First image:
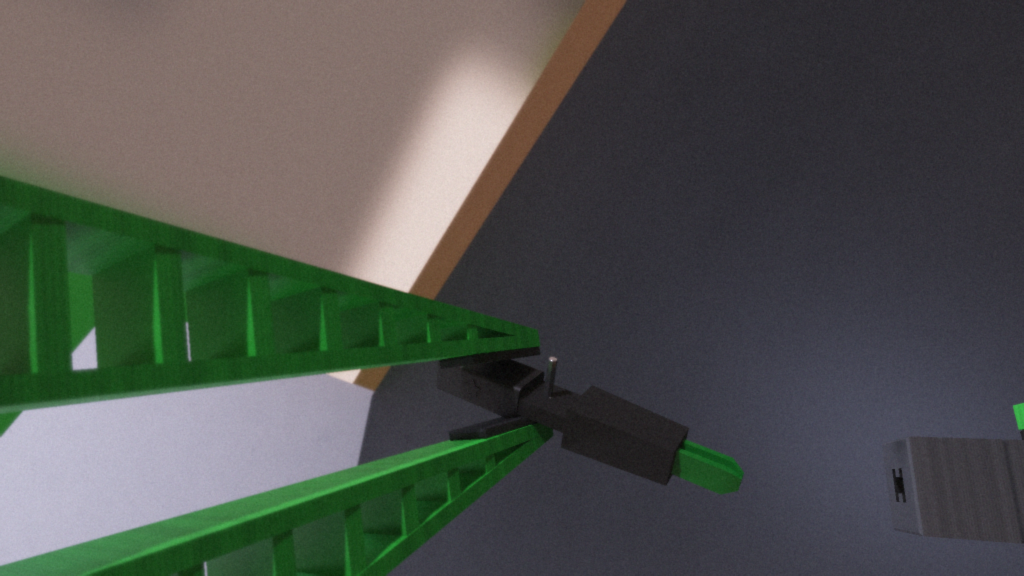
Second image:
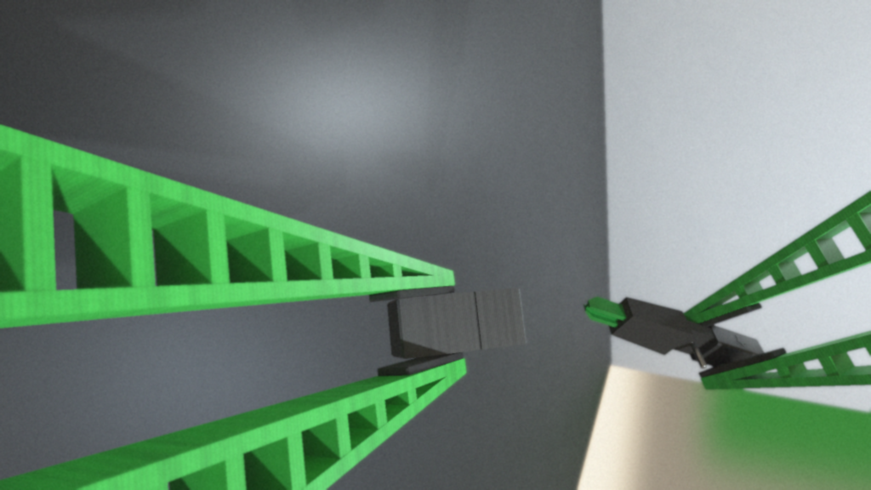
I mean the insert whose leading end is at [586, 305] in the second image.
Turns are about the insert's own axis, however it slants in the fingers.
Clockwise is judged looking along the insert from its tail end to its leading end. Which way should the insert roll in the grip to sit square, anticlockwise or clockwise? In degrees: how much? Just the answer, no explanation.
Anticlockwise, 17°
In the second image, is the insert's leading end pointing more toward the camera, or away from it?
Toward
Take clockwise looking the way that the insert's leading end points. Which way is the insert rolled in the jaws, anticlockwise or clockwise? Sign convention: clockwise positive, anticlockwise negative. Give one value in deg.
17
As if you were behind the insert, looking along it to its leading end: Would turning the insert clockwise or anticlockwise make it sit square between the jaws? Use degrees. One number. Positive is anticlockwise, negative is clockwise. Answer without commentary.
17
